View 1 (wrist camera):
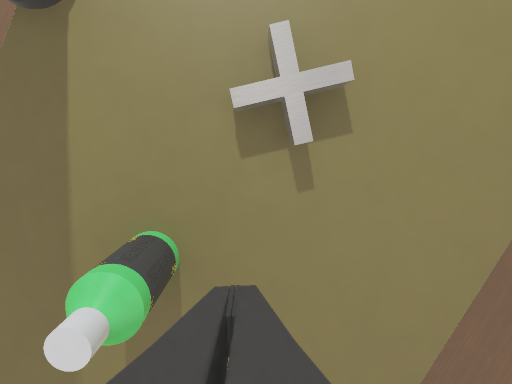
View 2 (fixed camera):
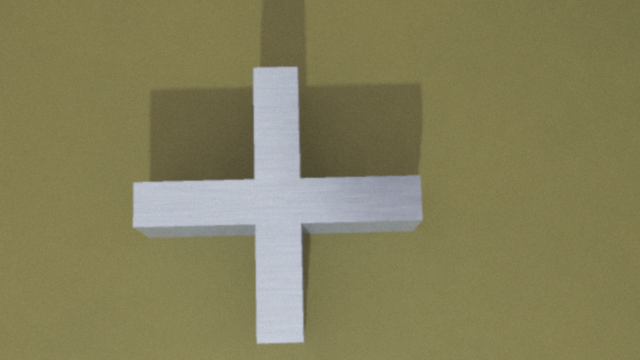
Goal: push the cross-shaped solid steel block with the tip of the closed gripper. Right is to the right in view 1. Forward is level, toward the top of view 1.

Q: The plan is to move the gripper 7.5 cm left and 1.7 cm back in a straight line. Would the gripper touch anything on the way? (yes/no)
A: no
